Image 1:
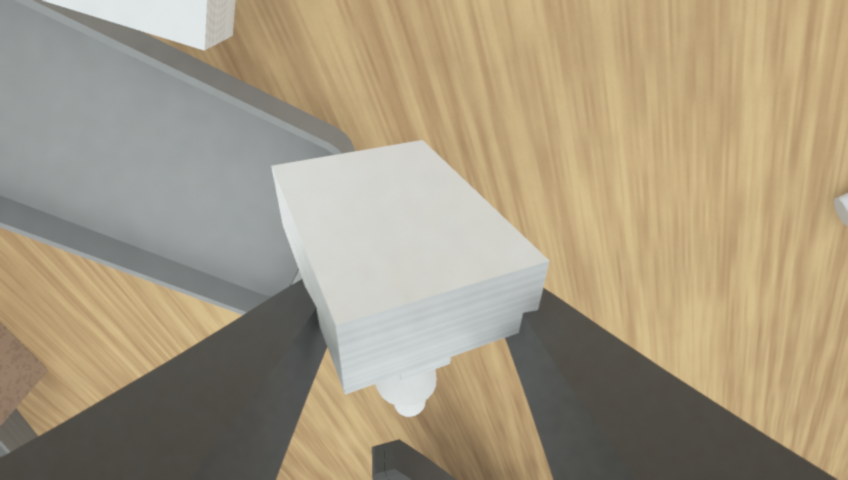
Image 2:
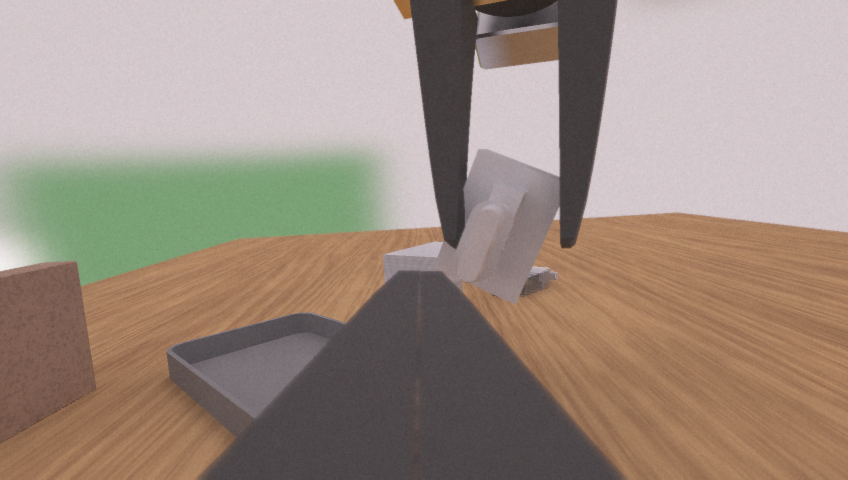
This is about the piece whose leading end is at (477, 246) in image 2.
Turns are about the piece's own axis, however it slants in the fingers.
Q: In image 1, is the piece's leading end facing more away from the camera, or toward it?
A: away
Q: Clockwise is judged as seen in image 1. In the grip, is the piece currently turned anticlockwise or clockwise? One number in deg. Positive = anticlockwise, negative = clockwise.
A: 25
